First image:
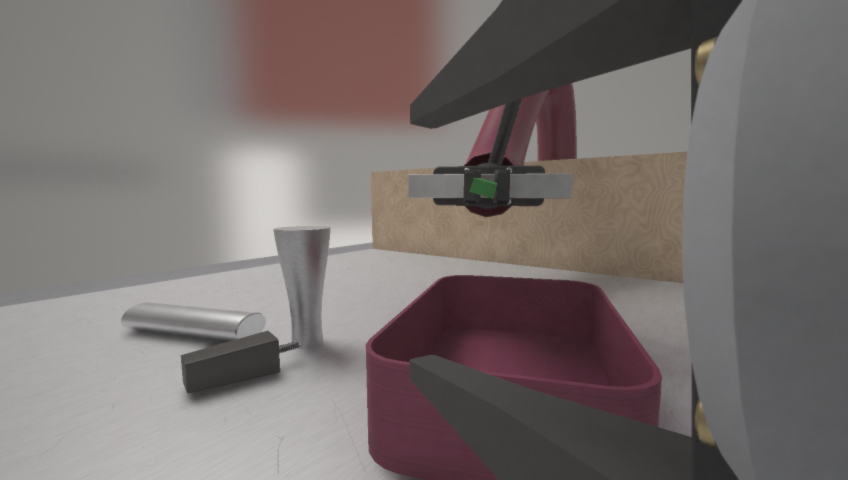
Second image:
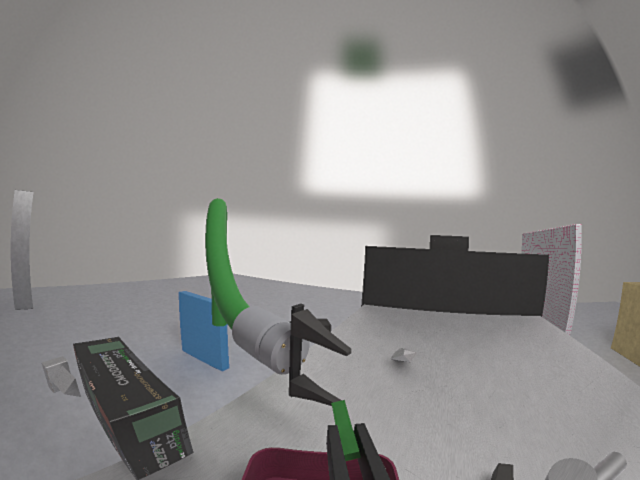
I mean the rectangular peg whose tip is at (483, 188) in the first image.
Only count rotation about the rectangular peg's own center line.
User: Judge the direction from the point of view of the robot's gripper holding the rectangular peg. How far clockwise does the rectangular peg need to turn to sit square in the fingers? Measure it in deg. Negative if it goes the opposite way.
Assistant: 16

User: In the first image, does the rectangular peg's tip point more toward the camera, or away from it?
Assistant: Toward

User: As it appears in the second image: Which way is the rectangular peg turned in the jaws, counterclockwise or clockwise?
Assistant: Counterclockwise

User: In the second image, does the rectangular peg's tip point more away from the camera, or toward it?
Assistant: Away

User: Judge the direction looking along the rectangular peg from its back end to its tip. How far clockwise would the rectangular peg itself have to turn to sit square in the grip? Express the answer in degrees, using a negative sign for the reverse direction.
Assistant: 16
